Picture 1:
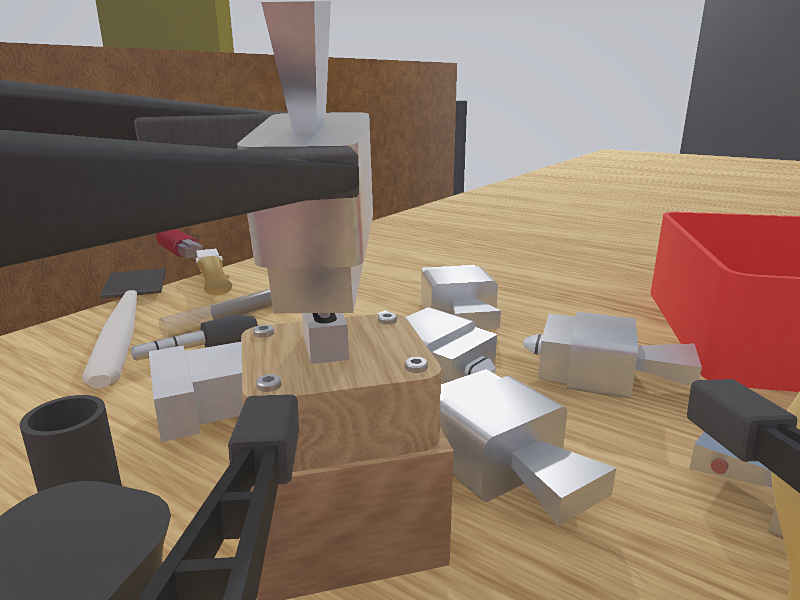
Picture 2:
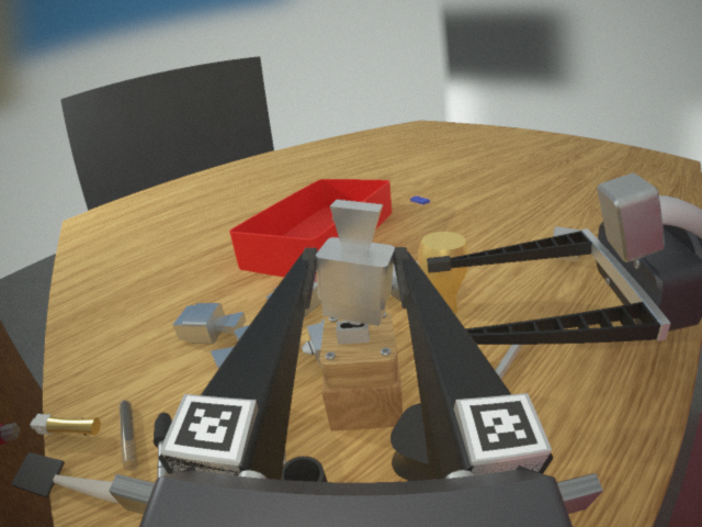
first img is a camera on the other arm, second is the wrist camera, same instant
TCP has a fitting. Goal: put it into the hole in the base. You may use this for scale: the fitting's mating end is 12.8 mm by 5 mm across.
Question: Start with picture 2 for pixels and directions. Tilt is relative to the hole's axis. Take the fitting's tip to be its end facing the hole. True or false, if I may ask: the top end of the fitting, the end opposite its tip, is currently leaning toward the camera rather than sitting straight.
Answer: True
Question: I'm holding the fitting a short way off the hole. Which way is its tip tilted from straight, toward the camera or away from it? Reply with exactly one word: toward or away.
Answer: away
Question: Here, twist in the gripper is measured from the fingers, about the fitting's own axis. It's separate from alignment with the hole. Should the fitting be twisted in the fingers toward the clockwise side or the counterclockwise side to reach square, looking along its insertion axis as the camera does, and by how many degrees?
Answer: the counterclockwise side, 16 degrees
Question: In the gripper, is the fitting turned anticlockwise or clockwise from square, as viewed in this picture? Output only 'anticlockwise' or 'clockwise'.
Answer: clockwise
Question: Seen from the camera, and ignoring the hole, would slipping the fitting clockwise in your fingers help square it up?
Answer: No
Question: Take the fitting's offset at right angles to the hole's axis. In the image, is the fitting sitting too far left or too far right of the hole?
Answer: Right
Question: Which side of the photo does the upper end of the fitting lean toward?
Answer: The right.
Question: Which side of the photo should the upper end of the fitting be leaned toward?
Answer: The left.
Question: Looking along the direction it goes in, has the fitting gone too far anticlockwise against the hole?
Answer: No
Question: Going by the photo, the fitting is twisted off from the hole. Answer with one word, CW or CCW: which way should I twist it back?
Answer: CCW
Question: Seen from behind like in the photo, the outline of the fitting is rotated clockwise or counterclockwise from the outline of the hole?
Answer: clockwise
